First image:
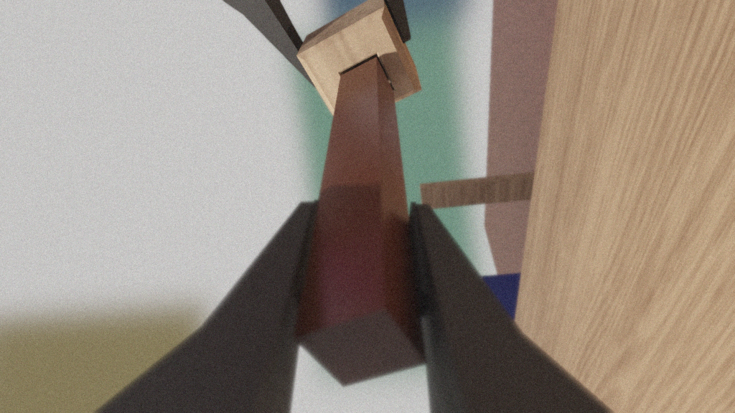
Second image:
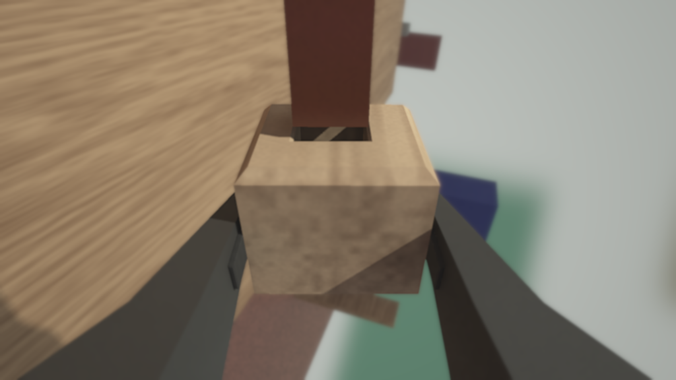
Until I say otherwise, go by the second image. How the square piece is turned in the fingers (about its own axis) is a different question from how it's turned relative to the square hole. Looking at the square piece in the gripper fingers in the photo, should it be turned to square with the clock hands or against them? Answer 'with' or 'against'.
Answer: with
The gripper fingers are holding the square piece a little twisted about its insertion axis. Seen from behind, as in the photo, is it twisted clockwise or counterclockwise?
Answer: Counterclockwise
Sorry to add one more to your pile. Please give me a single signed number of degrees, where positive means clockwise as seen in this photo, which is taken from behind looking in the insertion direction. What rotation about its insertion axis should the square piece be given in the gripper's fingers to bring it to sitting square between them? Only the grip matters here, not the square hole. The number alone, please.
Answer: 29
